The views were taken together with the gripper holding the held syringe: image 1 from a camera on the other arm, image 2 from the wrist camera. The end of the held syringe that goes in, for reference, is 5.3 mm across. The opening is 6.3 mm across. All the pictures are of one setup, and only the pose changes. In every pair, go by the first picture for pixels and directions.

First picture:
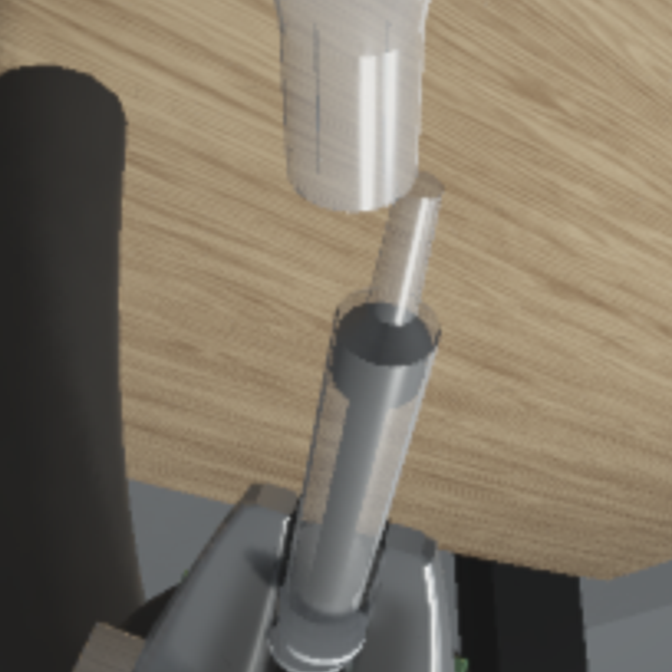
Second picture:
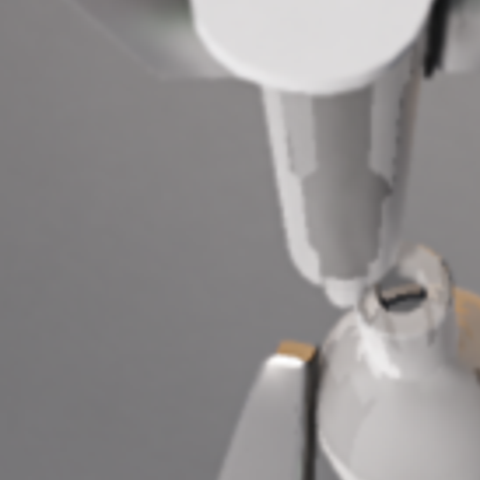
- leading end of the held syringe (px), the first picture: [420, 184]
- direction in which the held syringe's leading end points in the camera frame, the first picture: [0.14, -0.73, -0.67]

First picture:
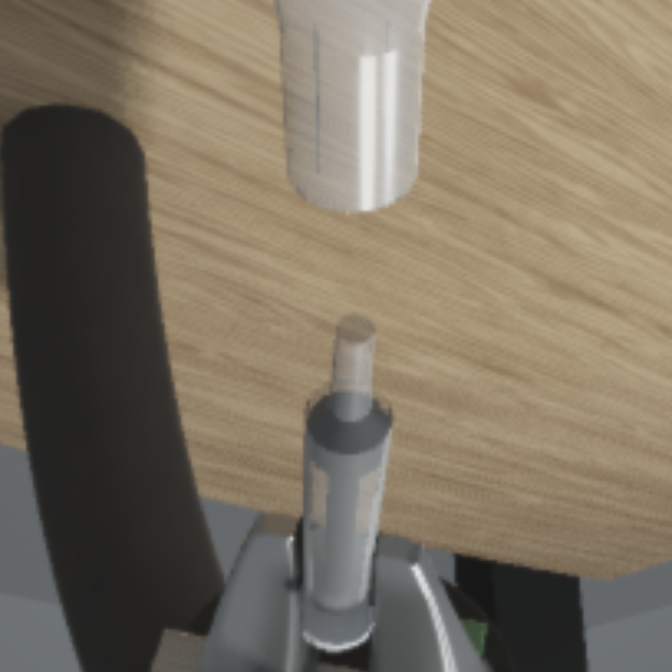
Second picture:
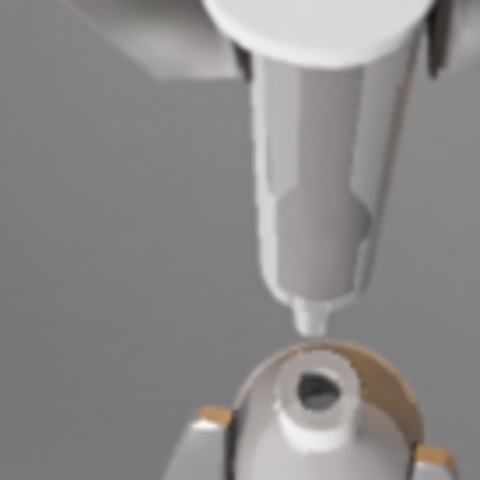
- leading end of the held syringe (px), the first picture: [355, 328]
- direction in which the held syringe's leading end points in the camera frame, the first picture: [0.04, -0.65, -0.76]
